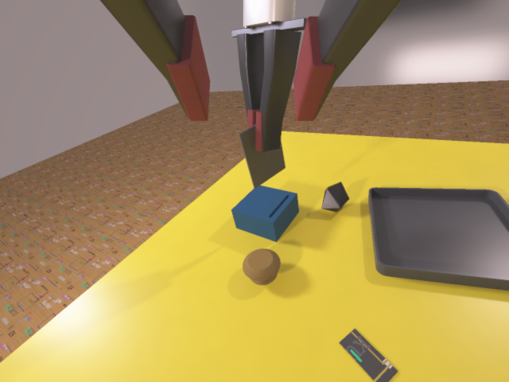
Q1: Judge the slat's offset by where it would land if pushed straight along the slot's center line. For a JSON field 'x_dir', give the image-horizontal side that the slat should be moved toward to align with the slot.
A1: right
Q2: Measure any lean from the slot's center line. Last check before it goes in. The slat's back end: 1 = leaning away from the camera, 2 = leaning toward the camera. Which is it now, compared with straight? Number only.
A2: 2
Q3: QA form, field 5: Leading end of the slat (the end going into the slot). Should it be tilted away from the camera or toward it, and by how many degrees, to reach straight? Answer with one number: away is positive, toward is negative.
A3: -8°
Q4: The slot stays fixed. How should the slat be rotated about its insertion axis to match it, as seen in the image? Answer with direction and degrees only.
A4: counterclockwise 20 degrees
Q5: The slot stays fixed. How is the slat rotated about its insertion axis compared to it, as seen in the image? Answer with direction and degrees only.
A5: clockwise 20 degrees
